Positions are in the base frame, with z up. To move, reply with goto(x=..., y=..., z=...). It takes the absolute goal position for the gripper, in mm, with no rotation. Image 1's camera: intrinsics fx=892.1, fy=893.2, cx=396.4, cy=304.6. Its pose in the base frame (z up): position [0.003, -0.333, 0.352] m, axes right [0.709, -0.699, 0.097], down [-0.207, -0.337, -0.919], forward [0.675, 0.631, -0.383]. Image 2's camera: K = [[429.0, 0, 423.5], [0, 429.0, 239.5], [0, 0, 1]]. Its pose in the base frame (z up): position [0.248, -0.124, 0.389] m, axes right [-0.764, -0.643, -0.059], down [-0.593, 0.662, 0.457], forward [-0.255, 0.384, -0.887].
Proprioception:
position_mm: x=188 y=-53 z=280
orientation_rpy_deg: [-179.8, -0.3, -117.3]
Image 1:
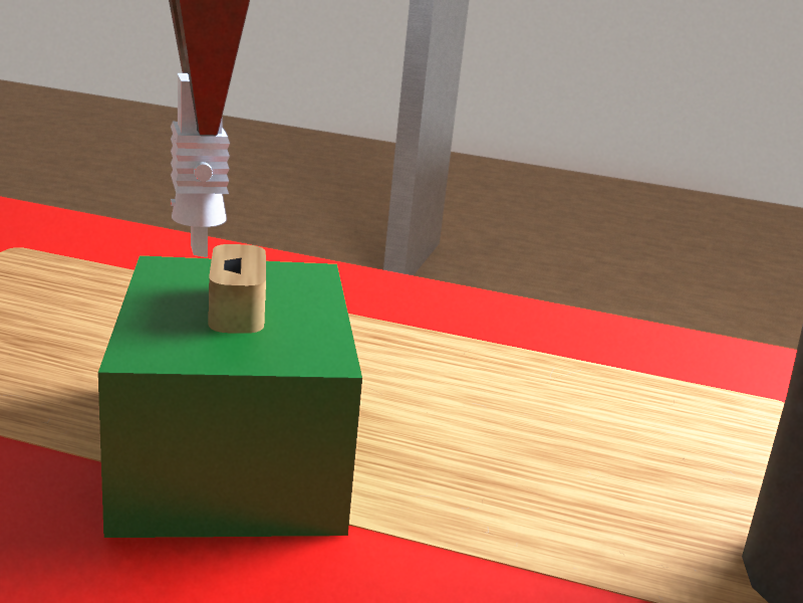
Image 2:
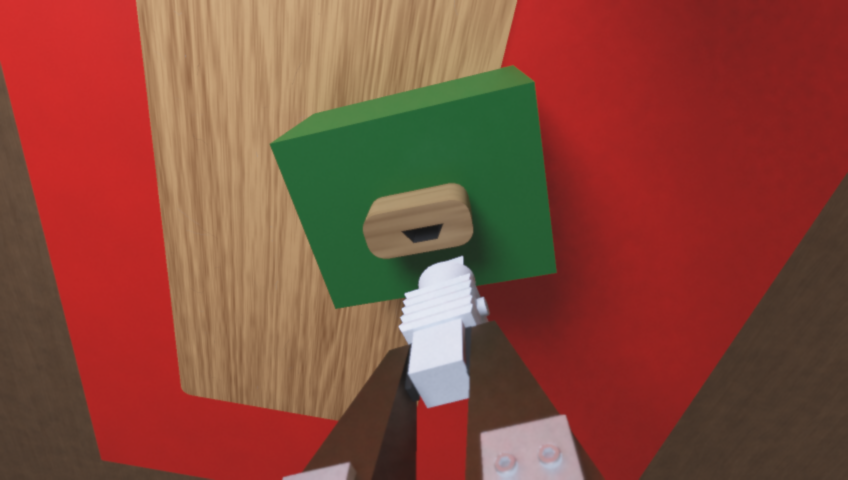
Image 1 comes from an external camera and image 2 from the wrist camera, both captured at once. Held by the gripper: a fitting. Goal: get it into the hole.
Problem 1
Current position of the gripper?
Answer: x=188 y=-53 z=280

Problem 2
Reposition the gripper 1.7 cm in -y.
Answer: goto(x=188, y=-70, z=280)

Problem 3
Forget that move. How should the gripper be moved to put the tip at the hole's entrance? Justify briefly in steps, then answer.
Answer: Now at x=188 y=-53 z=280
Move by x=15 y=-2 z=-8
x: 188 + 15 = 203
y: -53 - 2 = -55
z: 280 - 8 = 272
=> goto(x=203, y=-55, z=272)
